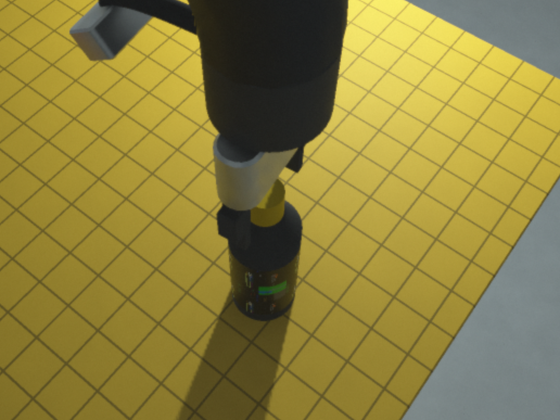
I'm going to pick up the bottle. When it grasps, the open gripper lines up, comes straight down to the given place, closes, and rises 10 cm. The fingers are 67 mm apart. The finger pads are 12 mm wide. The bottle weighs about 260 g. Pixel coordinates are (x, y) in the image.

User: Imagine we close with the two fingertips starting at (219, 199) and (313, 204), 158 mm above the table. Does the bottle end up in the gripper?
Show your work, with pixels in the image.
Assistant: Way in: clear.
The fingers overlap it by 15 mm from their tips.
Width at the pads: 27 mm
Once gripped, the pads press on it head-on.
Weight: about 260 g
Center of mass: (264, 255), 1 mm horizontally from the middle of where it's gripped
The pads can hold that.
Answer: Yes
